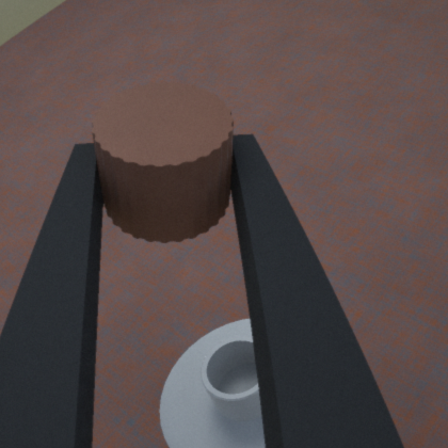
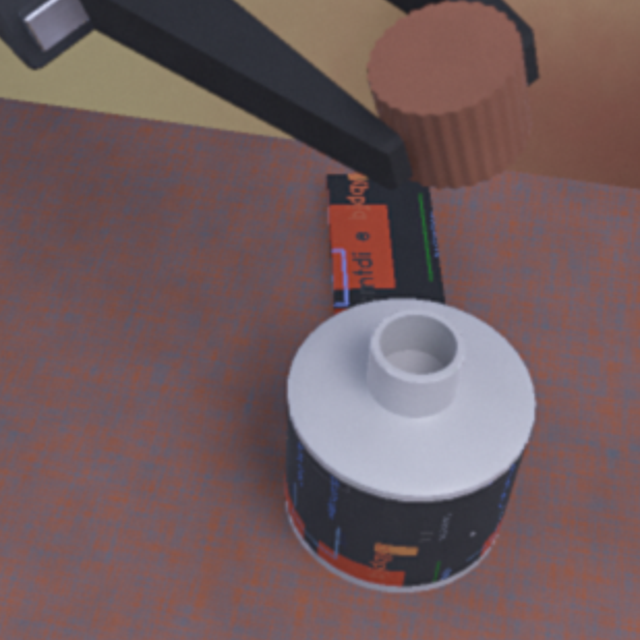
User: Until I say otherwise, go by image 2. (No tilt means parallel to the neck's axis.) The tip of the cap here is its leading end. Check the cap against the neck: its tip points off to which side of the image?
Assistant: Right
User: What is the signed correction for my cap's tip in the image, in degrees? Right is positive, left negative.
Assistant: -14°
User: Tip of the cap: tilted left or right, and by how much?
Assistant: Right by 14°
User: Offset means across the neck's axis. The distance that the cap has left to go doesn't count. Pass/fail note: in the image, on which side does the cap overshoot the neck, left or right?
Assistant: Right
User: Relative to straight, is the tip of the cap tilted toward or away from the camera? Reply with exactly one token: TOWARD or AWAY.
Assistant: AWAY
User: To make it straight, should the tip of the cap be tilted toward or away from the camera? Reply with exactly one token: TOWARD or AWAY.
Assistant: TOWARD
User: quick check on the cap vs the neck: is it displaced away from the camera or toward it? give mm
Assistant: toward the camera, 3.5 mm
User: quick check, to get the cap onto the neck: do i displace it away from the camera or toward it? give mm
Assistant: away from the camera, 3.5 mm
